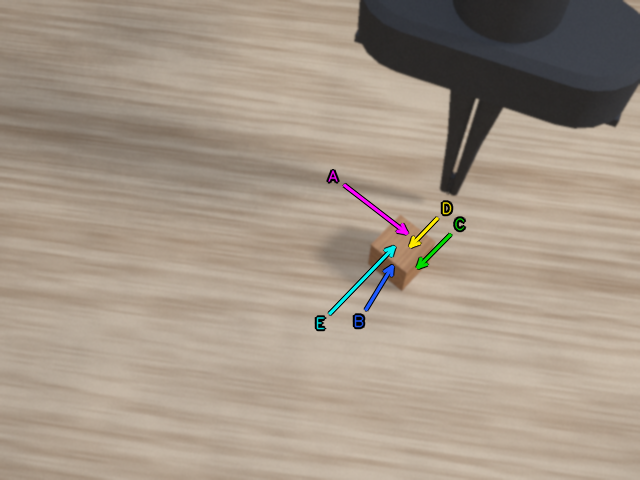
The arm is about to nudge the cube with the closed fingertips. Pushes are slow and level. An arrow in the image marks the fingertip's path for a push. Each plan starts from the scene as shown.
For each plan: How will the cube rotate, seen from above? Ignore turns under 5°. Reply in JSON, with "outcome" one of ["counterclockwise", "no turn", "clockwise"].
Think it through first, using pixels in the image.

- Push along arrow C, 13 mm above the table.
Center of mass: (401, 253)
Path: (450, 234) to (418, 267)
Looking along the push, its line passes 13 mm left of the center of mass.
Pushing on the left turns it clockwise.
Answer: {"outcome": "clockwise"}

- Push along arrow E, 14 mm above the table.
Center of mass: (401, 253)
Path: (330, 313) to (393, 247)
Looking along the push, its line passes 6 mm left of the center of mass.
Pushing on the left turns it clockwise.
Answer: {"outcome": "clockwise"}
